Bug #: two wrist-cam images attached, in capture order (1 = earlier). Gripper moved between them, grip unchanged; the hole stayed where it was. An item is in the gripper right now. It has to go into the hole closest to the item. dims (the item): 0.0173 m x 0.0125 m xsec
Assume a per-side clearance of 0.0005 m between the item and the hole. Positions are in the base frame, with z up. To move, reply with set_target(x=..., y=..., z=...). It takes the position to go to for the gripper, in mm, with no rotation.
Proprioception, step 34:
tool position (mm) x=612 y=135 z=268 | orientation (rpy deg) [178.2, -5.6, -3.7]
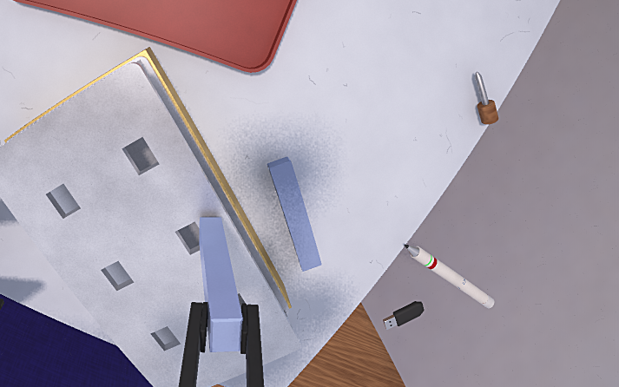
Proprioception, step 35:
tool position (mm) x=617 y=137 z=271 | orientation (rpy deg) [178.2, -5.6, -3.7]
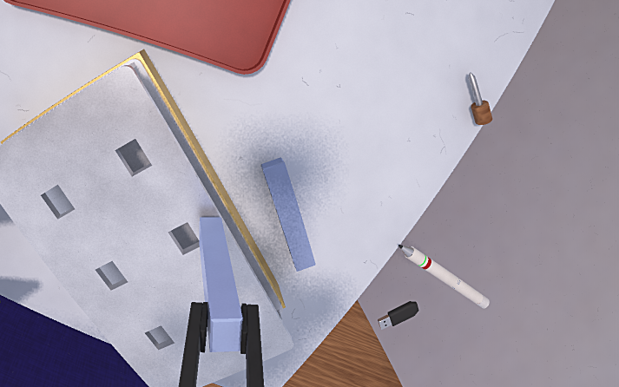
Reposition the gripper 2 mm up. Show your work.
Now at x=617 y=137 z=271
Move by x=0 y=0 z=2
x: 617 + 0 = 617
y: 137 + 0 = 137
z: 271 + 2 = 273
=> set_target(x=617, y=137, z=273)
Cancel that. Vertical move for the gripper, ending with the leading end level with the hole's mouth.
set_target(x=617, y=137, z=264)
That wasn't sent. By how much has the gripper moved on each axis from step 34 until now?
x=5 y=2 z=3
